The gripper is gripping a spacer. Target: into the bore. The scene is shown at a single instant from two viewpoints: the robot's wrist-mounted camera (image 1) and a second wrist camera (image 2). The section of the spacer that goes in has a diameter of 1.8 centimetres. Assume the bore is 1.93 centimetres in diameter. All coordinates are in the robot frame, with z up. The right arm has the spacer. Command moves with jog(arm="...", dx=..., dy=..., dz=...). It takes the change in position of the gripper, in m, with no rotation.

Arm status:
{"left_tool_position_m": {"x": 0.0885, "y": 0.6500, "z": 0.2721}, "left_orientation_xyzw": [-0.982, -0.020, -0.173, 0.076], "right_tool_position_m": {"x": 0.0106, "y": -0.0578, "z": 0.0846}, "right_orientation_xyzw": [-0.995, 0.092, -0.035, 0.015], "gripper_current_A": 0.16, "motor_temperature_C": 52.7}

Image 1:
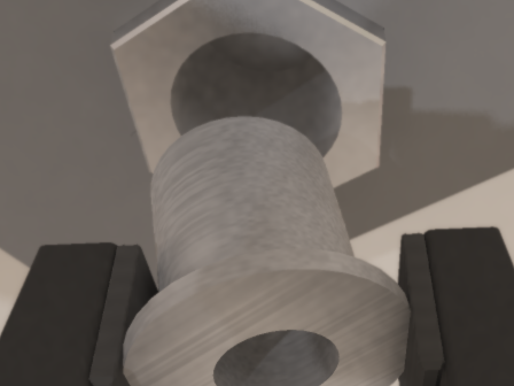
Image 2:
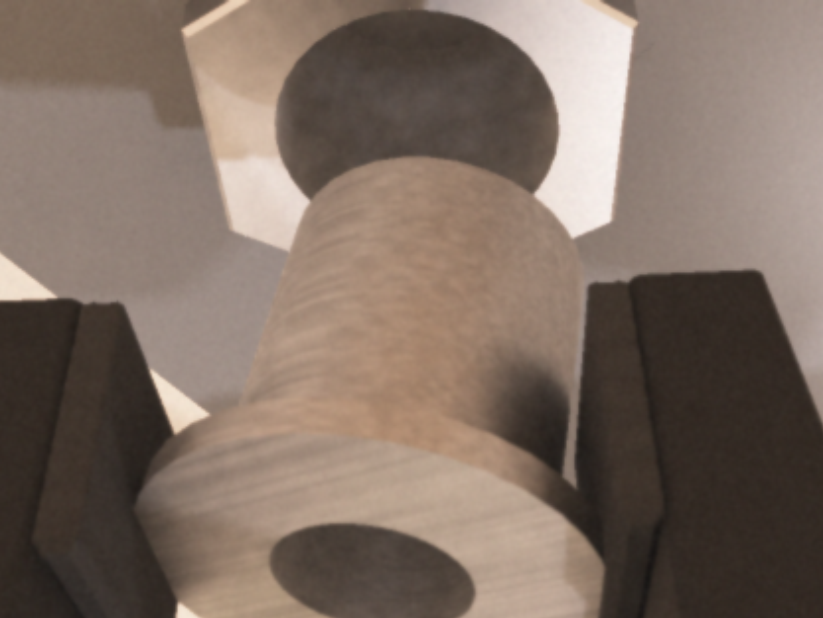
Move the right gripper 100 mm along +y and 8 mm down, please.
jog(arm="right", dx=0.0000, dy=0.1000, dz=-0.0080)
